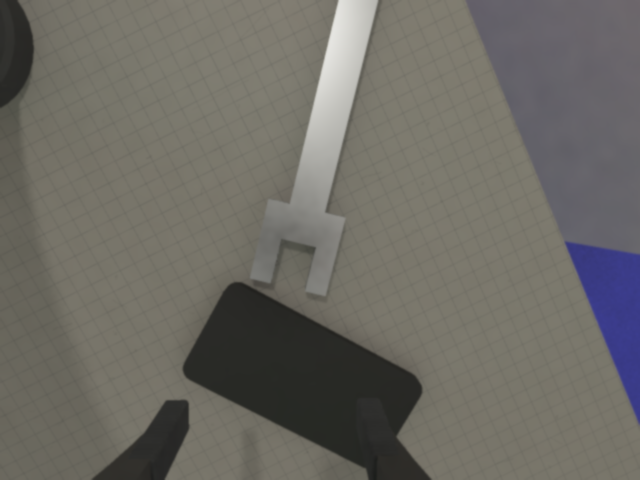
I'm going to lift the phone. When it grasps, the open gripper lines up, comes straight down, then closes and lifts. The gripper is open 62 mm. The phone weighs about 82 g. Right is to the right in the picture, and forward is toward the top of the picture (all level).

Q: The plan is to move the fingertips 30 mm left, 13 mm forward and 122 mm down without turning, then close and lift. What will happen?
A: It slips out as the fingers close.

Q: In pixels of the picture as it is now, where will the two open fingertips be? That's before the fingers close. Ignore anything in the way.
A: (194, 298) and (288, 298)

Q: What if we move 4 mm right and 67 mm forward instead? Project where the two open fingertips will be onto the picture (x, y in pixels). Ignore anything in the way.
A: (192, 234) and (368, 236)

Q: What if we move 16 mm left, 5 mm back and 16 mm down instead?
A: (160, 406) and (312, 404)

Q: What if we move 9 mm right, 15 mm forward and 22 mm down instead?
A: (223, 353) and (370, 353)

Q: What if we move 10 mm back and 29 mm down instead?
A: (208, 400) and (347, 399)

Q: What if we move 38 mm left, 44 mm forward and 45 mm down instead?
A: (130, 274) and (264, 275)

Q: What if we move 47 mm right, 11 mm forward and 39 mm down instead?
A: (313, 345) and (444, 345)

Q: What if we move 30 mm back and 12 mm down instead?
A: (200, 469) and (351, 467)
